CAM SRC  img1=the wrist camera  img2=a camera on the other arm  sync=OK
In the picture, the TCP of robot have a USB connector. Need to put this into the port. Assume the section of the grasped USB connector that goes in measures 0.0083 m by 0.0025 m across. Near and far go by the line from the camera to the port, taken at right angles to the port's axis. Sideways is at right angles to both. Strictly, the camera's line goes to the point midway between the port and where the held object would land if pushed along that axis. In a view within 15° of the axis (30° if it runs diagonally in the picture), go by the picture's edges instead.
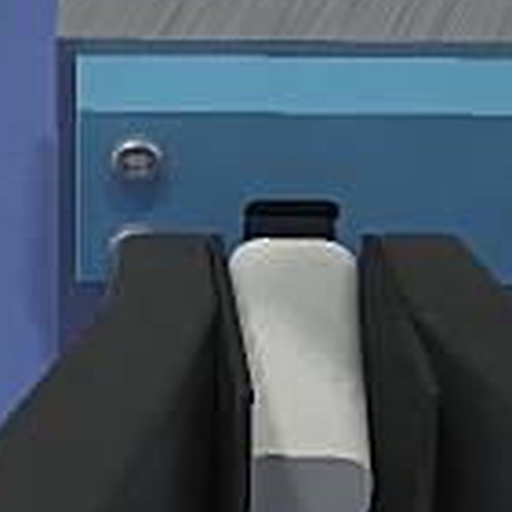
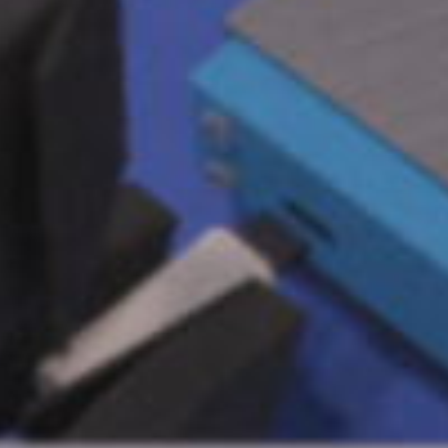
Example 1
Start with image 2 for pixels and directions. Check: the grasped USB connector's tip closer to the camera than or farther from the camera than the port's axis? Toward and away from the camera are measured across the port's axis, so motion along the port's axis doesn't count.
Closer
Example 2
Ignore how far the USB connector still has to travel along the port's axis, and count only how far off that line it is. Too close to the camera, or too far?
Too close.
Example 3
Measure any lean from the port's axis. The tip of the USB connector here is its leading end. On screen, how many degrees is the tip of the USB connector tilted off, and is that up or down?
2.6°, down
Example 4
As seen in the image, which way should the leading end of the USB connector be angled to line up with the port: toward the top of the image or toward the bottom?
top
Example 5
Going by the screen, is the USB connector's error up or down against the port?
The error is up on the screen.
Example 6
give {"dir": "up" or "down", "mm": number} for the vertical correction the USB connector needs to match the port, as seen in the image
{"dir": "down", "mm": 1.0}
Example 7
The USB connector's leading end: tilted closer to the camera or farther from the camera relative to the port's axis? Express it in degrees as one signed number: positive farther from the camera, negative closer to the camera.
1.3
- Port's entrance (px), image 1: [292, 212]
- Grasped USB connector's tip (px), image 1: [288, 225]
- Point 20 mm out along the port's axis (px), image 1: [305, 361]
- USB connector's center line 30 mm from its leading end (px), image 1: [298, 452]
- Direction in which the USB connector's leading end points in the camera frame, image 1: [0.05, -0.66, 0.75]
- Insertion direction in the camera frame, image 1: [0.02, -0.69, 0.73]
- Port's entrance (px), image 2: [309, 222]
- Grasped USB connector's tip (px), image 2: [287, 230]
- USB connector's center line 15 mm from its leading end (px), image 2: [197, 304]
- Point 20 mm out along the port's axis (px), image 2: [193, 327]
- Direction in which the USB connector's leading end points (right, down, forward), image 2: [0.68, -0.53, 0.50]
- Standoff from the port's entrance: 3.2 mm
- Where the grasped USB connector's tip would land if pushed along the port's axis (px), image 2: [305, 214]
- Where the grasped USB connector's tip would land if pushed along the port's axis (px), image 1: [287, 203]
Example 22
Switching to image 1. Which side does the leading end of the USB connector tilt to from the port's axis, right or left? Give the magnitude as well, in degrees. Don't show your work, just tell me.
Right, 1.5 degrees
